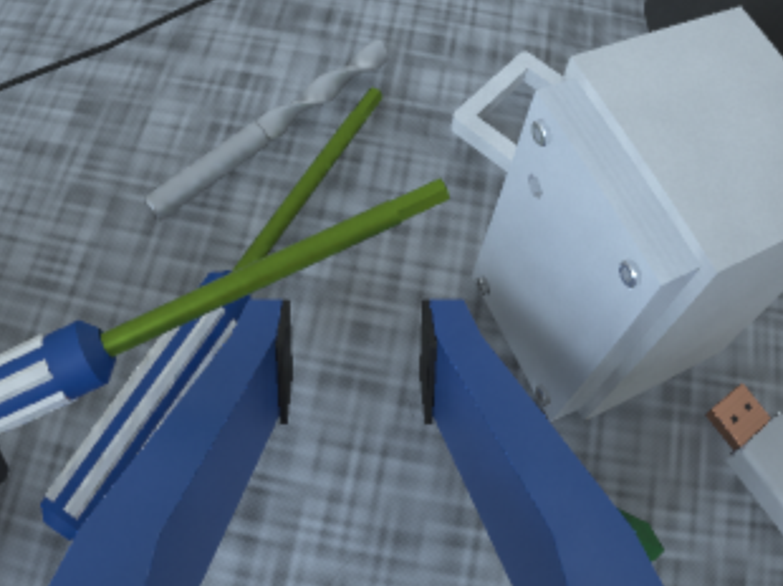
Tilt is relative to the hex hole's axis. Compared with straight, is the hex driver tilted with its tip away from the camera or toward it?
It's tilted with its tip toward the camera.
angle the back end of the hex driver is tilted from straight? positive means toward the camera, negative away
-10°
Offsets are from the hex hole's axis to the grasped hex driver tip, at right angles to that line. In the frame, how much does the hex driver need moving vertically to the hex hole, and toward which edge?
5.4 mm, toward the bottom edge
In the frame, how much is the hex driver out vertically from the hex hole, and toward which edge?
5.4 mm, toward the top edge
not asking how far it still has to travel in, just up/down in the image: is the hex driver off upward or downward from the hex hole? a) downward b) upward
b
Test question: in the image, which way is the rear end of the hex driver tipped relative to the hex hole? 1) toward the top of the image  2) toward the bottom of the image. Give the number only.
2
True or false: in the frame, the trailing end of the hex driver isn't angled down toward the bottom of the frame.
False
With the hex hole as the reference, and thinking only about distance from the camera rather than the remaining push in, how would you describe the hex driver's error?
Closer to the camera than the target
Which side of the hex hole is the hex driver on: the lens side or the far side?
the lens side
